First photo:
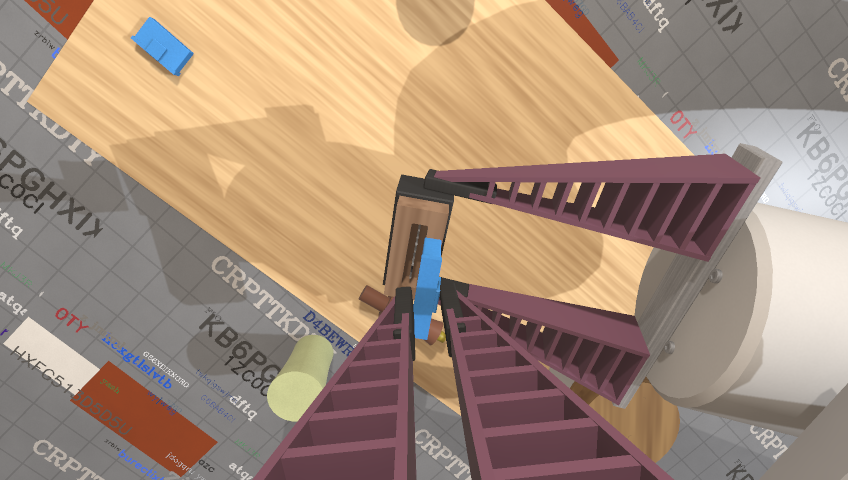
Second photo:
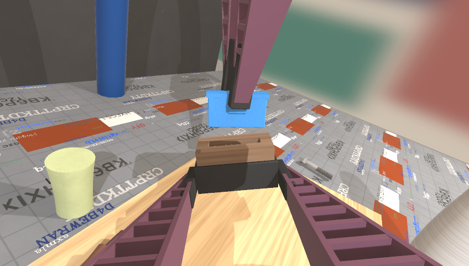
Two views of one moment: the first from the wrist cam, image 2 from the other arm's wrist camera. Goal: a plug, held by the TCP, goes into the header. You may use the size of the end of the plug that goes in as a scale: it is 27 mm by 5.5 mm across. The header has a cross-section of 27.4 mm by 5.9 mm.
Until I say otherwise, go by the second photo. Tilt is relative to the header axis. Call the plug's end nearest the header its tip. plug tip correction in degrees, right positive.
6
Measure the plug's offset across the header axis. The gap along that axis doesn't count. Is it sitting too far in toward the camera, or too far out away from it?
Too far in toward the camera
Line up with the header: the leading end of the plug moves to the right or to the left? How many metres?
0.0017 m left
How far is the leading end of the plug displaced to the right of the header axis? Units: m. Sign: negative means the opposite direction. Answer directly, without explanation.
0.0017
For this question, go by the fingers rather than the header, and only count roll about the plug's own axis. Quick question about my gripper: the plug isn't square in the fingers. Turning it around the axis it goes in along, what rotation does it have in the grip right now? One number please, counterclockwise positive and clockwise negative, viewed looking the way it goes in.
-13°
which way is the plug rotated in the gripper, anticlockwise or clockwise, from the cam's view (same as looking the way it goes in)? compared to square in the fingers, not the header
clockwise
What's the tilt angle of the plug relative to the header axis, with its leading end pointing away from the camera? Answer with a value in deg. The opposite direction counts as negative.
0
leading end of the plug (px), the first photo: (427, 274)
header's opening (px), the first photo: (414, 257)
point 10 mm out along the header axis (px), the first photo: (411, 273)
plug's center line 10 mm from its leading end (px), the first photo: (425, 289)
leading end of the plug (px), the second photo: (236, 125)
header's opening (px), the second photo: (234, 141)
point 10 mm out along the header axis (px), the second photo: (232, 124)
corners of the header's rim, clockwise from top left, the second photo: (208, 141), (259, 137), (260, 142), (207, 146)
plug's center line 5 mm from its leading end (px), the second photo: (236, 115)
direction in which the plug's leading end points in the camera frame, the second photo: [-0.04, 0.92, 0.40]
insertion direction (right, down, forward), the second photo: [0.07, 0.91, 0.41]
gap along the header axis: 0.0115 m
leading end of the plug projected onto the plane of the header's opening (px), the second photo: (237, 146)
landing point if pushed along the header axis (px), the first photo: (429, 255)
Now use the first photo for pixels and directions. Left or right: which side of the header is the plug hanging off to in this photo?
right
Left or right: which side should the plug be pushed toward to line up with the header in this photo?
left
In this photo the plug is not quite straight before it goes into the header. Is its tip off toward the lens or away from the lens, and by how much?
Away from the lens, 6°
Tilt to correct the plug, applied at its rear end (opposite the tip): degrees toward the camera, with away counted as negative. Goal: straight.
-6°
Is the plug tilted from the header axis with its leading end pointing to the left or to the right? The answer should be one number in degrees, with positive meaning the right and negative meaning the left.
0
